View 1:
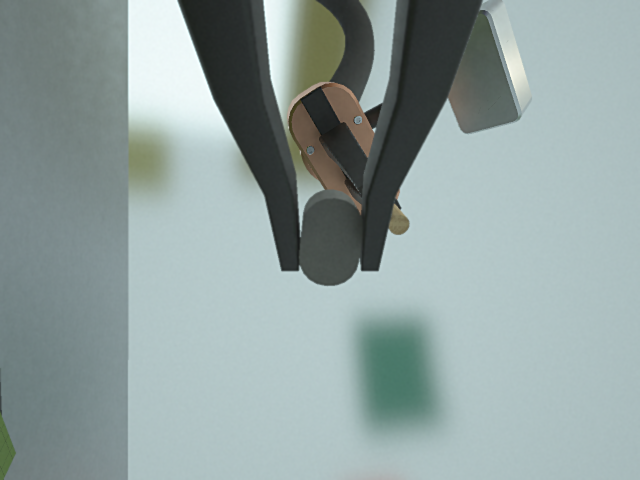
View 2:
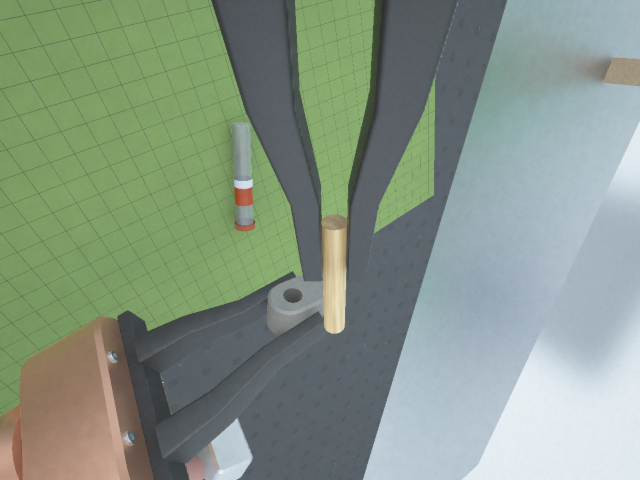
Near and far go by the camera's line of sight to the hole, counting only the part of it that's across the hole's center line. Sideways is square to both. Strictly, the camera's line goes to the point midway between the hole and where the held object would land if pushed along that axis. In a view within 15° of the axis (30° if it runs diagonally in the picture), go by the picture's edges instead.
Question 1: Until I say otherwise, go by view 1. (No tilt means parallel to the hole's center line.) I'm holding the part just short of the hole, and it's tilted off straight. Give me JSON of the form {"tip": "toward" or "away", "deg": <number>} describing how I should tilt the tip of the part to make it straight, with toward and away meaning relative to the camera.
{"tip": "toward", "deg": 8}

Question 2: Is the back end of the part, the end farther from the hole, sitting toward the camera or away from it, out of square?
Toward the camera

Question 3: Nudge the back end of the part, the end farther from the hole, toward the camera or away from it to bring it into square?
Away from it

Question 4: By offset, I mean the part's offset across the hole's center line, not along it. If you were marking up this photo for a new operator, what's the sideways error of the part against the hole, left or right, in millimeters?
Right, 19.0 mm

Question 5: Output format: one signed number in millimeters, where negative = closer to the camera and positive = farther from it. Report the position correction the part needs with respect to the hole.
-15.6

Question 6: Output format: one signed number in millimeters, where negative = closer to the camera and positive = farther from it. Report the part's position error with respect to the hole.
15.6
